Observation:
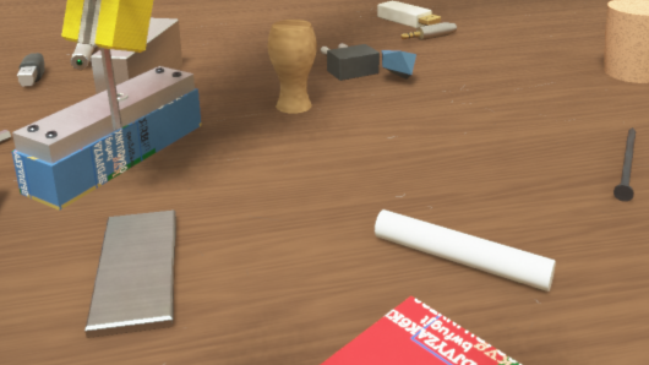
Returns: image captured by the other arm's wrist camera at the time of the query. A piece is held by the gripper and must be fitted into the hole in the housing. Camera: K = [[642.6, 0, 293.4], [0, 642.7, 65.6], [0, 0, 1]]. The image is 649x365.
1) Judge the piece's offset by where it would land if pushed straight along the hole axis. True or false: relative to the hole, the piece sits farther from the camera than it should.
False

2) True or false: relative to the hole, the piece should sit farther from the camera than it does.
True

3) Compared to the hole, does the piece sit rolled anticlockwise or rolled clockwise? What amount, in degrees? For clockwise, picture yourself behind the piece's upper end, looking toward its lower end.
Can't tell exactly from this view: probably between 41° clockwise and 19° anticlockwise. A closer look or another angle would help.

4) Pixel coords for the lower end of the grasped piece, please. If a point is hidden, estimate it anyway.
(117, 127)

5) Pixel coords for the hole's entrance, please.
(118, 95)

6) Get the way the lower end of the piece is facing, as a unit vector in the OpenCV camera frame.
[0.04, 0.93, 0.38]

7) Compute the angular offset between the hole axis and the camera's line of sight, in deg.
68

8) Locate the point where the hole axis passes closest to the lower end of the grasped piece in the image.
(117, 86)

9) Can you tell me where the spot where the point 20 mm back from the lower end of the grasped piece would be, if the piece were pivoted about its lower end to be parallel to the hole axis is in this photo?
(110, 77)

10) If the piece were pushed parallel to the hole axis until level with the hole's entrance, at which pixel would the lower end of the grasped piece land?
(119, 137)
